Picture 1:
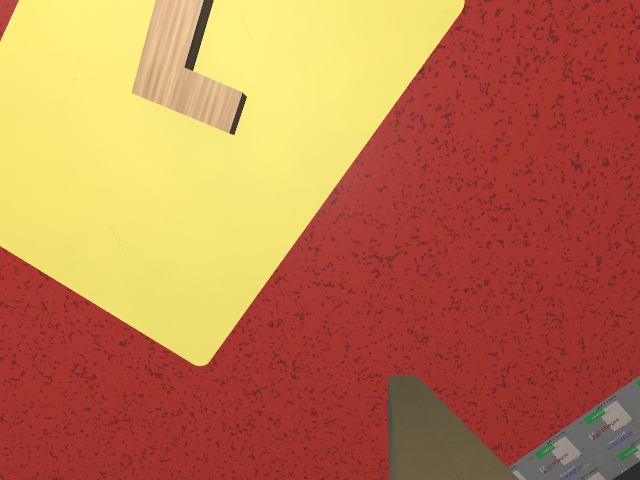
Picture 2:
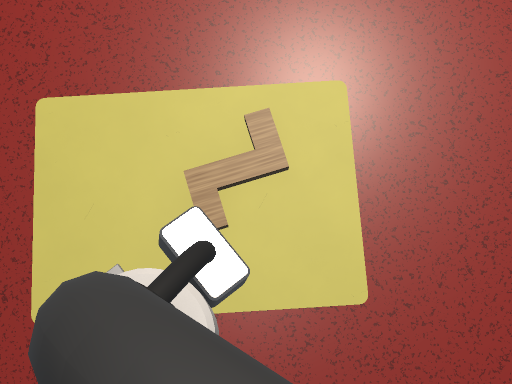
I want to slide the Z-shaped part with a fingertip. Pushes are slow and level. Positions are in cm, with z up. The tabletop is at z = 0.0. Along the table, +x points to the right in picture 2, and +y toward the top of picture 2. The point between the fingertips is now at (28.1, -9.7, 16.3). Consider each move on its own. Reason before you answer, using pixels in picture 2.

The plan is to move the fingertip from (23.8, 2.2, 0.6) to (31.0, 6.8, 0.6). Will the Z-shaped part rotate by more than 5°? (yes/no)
Center of mass: (236, 170)
Path: (150, 223) to (224, 178)
Looking along the push, its line passes 0.1 cm right of the center of mass.
That leaves almost no lever to turn it.
Answer: no

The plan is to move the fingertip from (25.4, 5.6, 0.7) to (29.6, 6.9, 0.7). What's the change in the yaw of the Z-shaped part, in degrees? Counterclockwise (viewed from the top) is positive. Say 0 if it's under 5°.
Center of mass: (236, 170)
Path: (167, 189) to (210, 176)
Looking along the push, its line passes 0.1 cm left of the center of mass.
That leaves almost no lever to turn it.
Answer: 0

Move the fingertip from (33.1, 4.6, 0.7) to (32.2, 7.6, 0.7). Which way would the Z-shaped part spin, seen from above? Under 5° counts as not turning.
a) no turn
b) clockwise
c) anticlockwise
Center of mass: (236, 170)
Path: (245, 199) to (236, 170)
The line of the push goes through the center of mass.
That leaves almost no lever to turn it.
Answer: a

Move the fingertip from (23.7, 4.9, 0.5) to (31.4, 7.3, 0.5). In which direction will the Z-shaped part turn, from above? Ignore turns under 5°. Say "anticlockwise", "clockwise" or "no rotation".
Center of mass: (236, 170)
Path: (150, 197) to (229, 174)
Looking along the push, its line passes 0.1 cm right of the center of mass.
That leaves almost no lever to turn it.
Answer: no rotation
